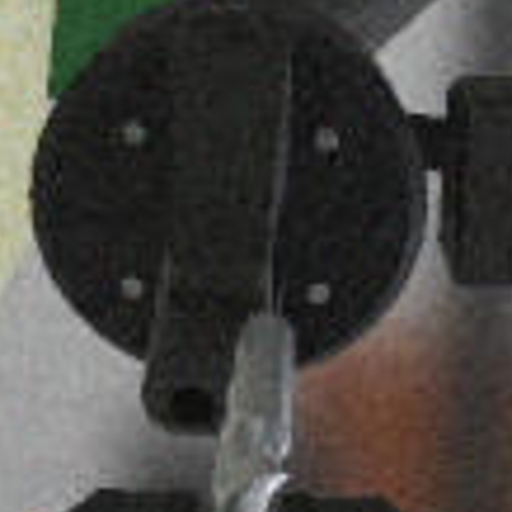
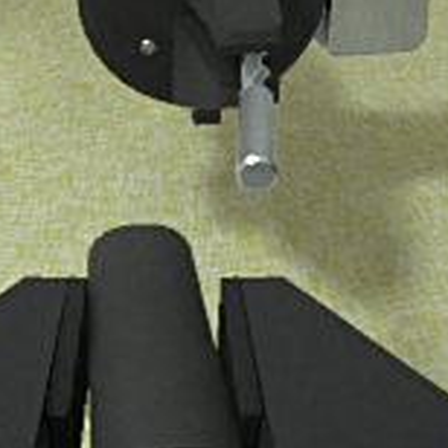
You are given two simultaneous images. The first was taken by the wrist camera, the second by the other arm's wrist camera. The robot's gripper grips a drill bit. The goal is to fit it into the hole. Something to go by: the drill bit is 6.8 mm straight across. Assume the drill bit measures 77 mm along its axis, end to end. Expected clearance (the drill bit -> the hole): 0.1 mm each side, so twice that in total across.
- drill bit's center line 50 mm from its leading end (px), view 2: (255, 74)
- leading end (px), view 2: (257, 176)
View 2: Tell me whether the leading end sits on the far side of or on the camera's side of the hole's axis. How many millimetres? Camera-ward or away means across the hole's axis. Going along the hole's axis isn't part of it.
camera's side, 5.2 mm
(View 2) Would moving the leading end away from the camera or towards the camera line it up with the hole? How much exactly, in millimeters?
away, 5.2 mm
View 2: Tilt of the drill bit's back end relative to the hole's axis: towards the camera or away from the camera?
away
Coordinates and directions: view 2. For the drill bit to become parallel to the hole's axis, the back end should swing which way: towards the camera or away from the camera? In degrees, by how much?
towards, 5.3°
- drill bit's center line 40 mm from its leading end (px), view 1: (252, 465)
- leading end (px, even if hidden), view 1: (266, 336)
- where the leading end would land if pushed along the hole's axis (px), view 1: (266, 294)
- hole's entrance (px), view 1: (192, 407)
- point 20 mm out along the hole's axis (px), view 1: (184, 491)
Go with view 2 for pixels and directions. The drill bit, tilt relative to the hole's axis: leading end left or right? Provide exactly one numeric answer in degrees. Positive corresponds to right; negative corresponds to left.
-11.6
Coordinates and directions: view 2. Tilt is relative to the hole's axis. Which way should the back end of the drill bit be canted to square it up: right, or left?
It should be canted left.
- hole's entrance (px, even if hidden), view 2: (137, 275)
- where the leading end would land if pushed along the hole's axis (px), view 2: (274, 213)
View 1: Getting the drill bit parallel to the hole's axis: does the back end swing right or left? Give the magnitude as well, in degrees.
right, 2.8°
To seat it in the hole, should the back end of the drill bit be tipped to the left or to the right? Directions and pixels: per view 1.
right
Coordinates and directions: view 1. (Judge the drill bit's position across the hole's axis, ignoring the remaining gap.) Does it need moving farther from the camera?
Yes.
